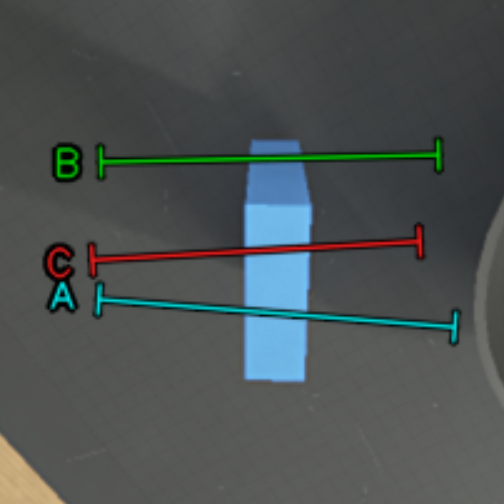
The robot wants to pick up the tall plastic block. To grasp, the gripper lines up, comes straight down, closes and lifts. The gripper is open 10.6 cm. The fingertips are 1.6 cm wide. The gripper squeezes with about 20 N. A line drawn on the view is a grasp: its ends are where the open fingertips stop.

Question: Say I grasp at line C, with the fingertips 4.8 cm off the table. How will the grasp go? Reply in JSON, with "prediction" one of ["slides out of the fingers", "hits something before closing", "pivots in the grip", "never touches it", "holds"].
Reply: {"prediction": "holds"}
